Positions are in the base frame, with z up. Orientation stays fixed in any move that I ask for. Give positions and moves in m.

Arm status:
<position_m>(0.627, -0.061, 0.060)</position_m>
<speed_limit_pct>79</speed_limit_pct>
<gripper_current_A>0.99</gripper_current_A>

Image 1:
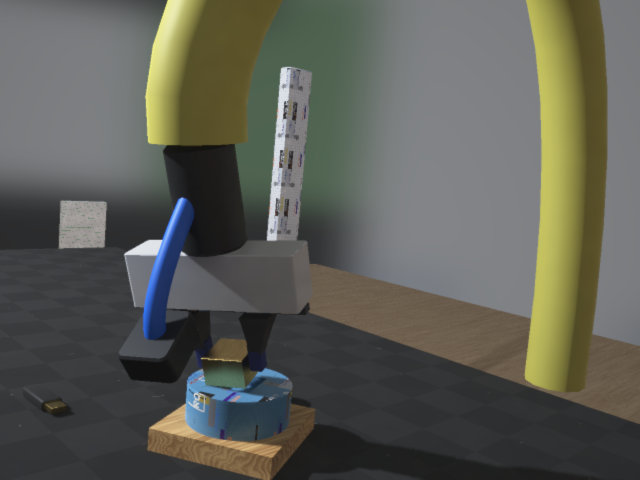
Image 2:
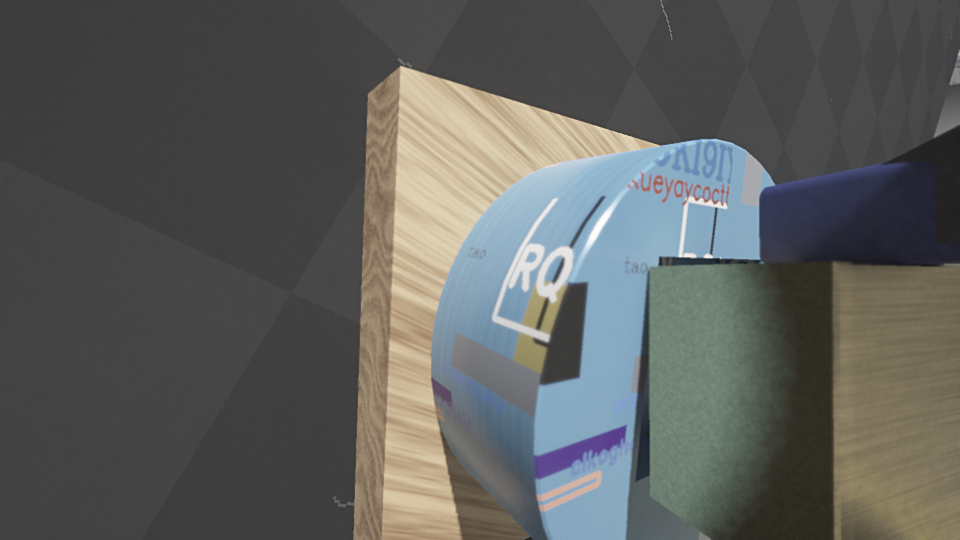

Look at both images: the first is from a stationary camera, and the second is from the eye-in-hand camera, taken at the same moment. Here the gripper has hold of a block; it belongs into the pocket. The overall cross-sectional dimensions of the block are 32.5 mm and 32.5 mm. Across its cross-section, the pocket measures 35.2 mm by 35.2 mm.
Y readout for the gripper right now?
-0.061 m
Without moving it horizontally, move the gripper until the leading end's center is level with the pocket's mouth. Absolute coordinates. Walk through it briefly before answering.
Now at (0.627, -0.061, 0.060)
Move by (0.000, 0.000, -0.006)
x: 0.627 + 0.000 = 0.627
y: -0.061 + 0.000 = -0.061
z: 0.060 - 0.006 = 0.054
Answer: (0.627, -0.061, 0.054)
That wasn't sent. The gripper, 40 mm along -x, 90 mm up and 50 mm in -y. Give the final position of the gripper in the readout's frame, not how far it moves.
(0.587, -0.111, 0.150)
